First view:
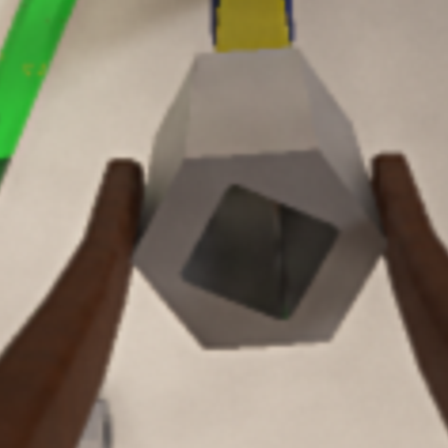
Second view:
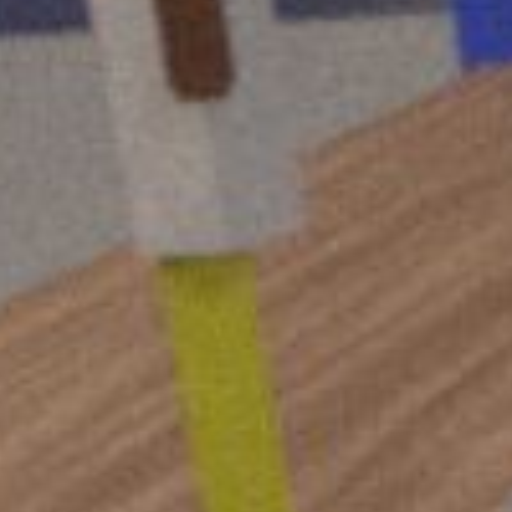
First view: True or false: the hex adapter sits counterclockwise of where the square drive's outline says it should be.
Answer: False.
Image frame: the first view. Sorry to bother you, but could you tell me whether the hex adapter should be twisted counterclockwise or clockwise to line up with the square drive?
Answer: Counterclockwise
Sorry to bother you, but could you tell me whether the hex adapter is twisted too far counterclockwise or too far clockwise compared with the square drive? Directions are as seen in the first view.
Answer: Clockwise
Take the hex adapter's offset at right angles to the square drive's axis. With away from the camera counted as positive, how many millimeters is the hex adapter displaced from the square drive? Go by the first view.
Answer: -2.2 mm
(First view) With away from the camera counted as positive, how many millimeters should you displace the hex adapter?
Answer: 2.2 mm
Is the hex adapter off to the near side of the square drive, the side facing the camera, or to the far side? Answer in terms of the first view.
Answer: near
